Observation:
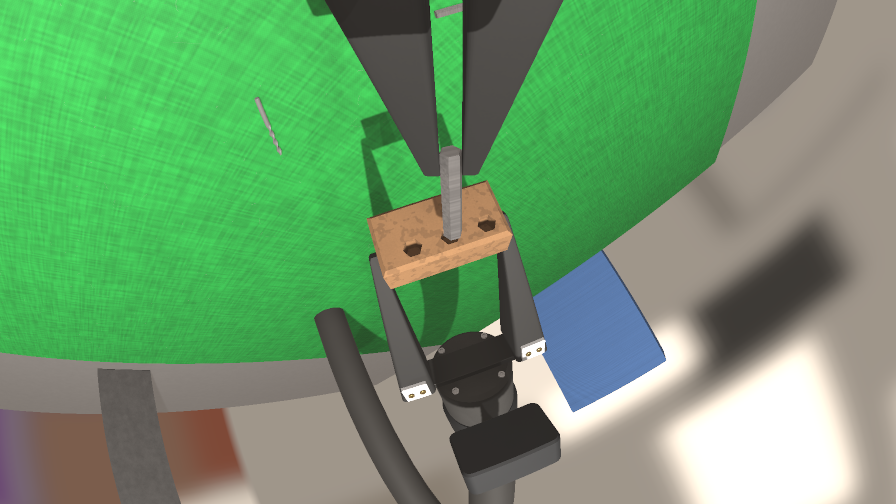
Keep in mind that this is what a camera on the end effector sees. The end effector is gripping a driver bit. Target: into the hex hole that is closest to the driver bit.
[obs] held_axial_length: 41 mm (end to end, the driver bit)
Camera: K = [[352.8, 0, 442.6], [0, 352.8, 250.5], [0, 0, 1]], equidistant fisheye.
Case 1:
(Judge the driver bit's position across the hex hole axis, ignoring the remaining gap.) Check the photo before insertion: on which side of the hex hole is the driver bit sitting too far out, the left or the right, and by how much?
The right, 1.1 mm
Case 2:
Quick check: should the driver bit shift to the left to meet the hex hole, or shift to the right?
It should shift to the left.
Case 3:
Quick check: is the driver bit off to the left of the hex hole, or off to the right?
It's off to the right.
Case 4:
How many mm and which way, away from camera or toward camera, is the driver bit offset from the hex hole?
3.0 mm toward the camera.
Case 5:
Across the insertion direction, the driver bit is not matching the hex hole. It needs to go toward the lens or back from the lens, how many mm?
Back from the lens, 3.0 mm.
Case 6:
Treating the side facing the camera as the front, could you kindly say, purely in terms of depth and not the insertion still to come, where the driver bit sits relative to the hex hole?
In front of it
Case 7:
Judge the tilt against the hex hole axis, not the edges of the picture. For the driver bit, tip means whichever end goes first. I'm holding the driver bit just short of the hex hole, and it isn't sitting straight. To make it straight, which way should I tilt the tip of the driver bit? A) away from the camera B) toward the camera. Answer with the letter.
A
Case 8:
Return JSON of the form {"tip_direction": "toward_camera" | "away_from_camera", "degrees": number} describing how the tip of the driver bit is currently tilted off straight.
{"tip_direction": "toward_camera", "degrees": 16}
